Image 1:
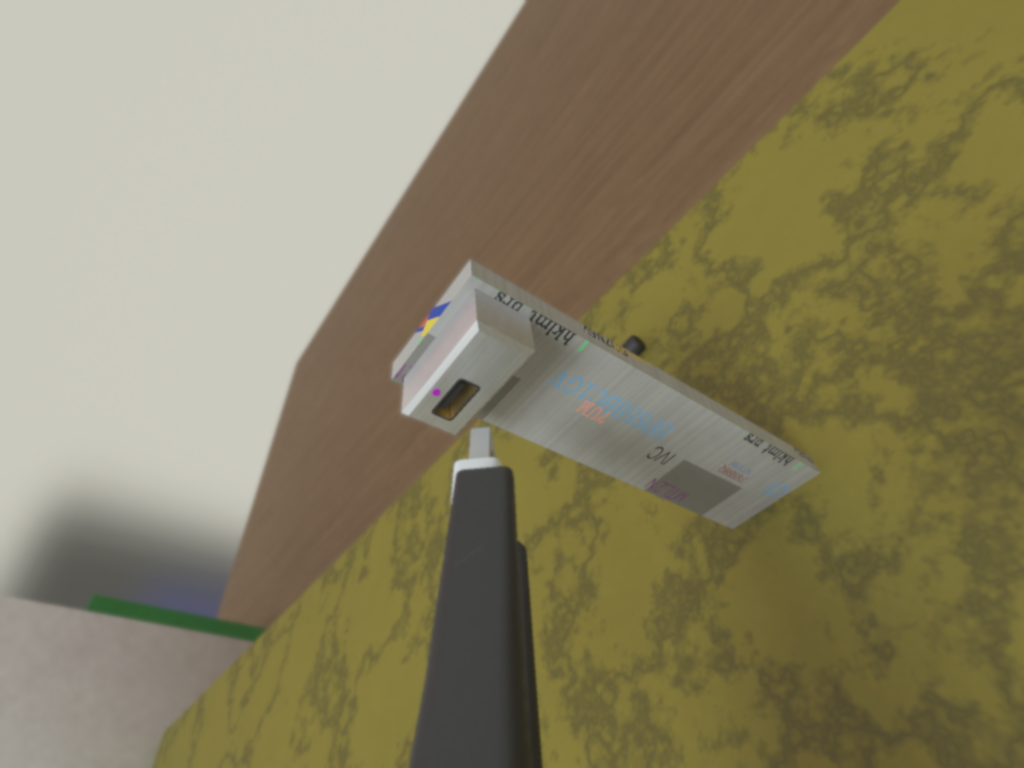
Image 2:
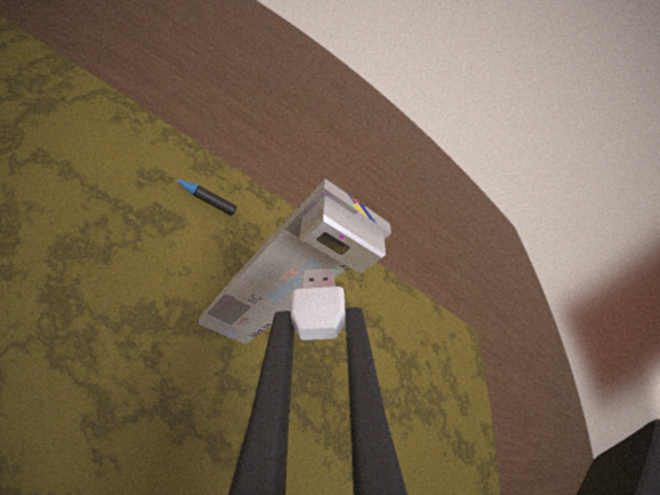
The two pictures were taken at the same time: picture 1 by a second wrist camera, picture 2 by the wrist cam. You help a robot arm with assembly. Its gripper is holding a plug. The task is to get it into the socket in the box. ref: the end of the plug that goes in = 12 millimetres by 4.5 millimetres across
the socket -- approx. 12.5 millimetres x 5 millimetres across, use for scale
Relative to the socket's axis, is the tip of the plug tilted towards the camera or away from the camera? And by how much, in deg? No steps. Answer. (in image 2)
Away, 4°
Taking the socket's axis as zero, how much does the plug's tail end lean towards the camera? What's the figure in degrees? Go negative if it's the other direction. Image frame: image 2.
4
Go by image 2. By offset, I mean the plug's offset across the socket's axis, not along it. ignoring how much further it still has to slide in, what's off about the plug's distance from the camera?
it's too far
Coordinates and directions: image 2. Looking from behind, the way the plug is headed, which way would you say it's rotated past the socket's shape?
Counterclockwise.
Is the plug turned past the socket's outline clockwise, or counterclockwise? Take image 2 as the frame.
counterclockwise
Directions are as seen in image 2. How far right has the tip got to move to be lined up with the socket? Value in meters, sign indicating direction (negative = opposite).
0.0049
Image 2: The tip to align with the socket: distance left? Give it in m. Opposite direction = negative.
-0.0049
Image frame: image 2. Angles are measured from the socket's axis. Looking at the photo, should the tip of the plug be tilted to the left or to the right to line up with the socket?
To the right.
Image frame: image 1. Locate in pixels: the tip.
(484, 445)
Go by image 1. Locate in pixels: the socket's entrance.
(455, 400)
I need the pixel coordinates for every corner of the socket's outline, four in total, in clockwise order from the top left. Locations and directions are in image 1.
(460, 379), (478, 387), (450, 419), (433, 412)
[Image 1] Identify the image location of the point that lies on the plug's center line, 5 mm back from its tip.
(483, 461)
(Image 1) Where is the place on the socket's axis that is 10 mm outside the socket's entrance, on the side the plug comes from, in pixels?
(456, 430)
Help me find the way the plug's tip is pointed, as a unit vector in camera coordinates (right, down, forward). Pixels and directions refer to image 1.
[-0.01, -0.64, 0.77]
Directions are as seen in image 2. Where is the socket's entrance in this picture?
(333, 243)
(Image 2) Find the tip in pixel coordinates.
(319, 272)
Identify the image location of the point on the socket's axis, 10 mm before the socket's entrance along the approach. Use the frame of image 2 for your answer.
(332, 261)
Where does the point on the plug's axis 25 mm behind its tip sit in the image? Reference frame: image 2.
(318, 324)
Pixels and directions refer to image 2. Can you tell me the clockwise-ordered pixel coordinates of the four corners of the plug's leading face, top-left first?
(303, 269), (333, 267), (334, 276), (304, 277)
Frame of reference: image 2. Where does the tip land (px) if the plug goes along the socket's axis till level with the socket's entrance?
(320, 253)
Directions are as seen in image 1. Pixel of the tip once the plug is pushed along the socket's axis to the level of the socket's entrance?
(482, 413)
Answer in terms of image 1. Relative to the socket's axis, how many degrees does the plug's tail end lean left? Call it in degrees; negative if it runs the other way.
4
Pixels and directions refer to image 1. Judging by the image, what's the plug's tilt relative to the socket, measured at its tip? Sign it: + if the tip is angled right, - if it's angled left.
4°
